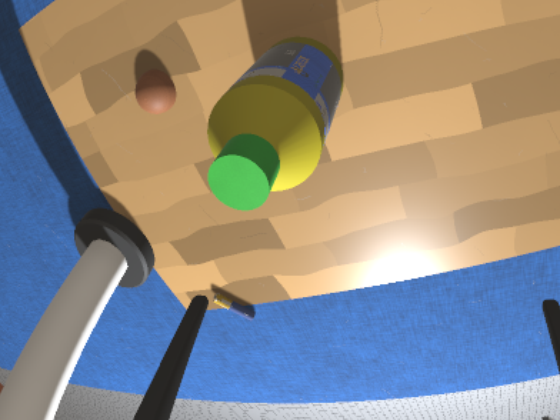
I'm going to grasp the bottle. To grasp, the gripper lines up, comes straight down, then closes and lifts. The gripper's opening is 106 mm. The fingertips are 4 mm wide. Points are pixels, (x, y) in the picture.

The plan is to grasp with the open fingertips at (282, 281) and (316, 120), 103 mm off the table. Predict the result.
The fingers miss it, and close on air.
